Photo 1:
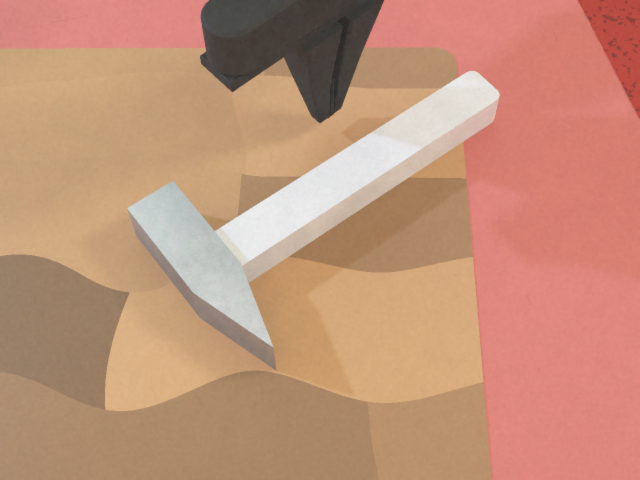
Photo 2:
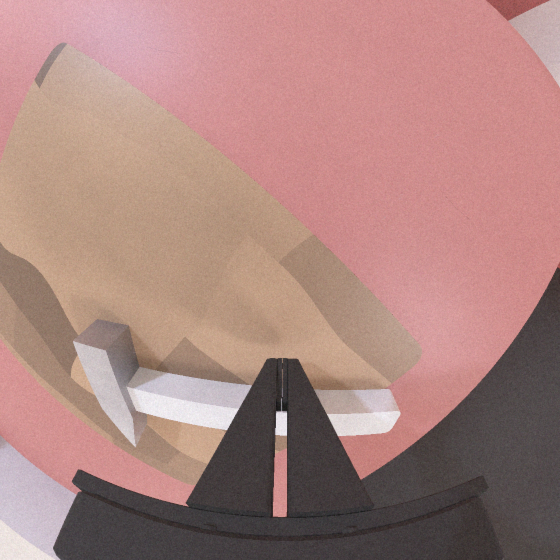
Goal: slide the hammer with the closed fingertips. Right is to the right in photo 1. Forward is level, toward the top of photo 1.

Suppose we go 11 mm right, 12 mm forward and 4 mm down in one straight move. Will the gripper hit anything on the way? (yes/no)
no
